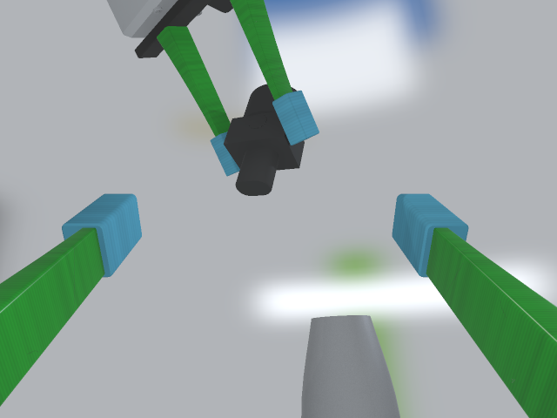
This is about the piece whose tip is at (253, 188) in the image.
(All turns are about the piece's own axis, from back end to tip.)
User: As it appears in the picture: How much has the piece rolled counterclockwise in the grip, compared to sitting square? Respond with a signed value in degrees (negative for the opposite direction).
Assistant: -22.2
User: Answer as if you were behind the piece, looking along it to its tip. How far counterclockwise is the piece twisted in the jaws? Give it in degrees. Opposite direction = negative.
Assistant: 22.2
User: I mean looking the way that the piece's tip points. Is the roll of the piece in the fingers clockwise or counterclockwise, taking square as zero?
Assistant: Counterclockwise
